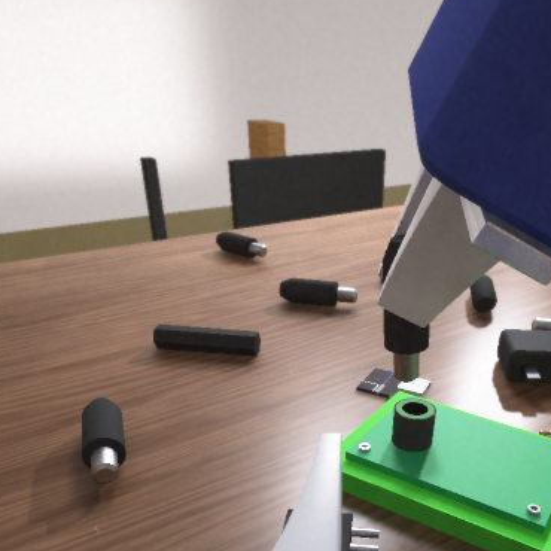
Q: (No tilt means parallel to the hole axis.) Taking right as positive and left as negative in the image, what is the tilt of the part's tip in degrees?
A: 4.3°

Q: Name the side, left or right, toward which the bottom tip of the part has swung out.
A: right

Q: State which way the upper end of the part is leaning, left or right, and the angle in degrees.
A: Left, 4.3 degrees

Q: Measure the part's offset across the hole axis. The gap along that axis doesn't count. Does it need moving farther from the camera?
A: Yes.

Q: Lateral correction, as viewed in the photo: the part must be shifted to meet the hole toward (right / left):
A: Right
